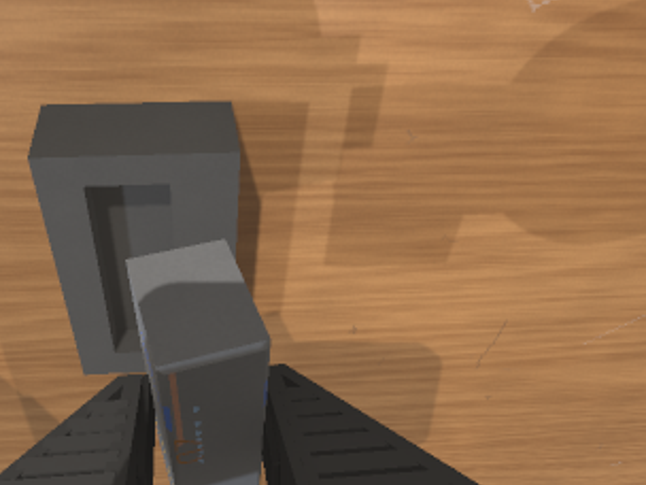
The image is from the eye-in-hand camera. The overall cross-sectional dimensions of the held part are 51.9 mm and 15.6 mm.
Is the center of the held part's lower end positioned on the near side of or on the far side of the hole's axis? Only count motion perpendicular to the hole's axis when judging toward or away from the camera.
near side

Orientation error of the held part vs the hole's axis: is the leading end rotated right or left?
left

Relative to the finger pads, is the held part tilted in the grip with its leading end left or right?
left

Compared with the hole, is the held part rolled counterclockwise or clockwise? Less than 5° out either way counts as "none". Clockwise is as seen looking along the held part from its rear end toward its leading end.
none

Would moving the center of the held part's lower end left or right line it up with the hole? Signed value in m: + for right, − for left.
-0.009

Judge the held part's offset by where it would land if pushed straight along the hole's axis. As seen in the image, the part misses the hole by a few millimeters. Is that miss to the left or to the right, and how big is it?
To the right, 9 mm

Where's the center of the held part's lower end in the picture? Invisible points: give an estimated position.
(185, 350)

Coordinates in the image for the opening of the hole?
(138, 280)

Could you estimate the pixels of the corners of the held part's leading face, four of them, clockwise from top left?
(131, 258), (218, 240), (222, 414), (161, 430)

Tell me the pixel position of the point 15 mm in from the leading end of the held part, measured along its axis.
(206, 417)

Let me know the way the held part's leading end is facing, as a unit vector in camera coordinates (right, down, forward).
[-0.29, -0.71, 0.64]

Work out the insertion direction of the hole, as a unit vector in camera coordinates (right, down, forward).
[-0.08, -0.74, 0.67]

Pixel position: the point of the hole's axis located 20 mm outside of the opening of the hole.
(137, 345)

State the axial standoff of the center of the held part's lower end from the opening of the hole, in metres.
0.032 m

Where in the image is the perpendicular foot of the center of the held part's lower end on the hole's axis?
(135, 392)

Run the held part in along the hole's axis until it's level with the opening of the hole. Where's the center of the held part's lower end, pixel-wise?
(179, 237)

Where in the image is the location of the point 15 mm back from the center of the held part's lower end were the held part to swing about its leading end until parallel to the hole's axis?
(188, 420)

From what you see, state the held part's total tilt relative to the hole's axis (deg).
12°
